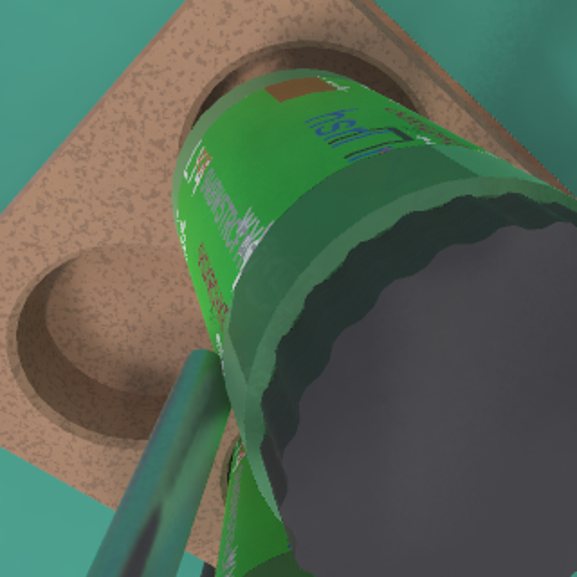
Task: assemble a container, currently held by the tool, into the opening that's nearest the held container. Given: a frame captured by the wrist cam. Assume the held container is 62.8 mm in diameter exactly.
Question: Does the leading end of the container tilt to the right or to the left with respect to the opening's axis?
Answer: Left

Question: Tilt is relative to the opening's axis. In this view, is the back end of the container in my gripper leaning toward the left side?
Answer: No

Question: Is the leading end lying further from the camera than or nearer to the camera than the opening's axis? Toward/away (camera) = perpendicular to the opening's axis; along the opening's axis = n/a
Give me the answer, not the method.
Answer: Further

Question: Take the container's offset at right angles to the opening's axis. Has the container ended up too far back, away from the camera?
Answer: Yes

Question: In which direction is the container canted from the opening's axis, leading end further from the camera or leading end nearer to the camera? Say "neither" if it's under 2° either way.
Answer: Further
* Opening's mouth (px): (311, 170)
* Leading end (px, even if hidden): (299, 190)
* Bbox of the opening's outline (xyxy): [185, 49, 430, 277]
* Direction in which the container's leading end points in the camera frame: [-0.39, -0.30, 0.87]
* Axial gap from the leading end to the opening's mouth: 9.3 mm
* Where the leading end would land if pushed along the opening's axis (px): (299, 177)
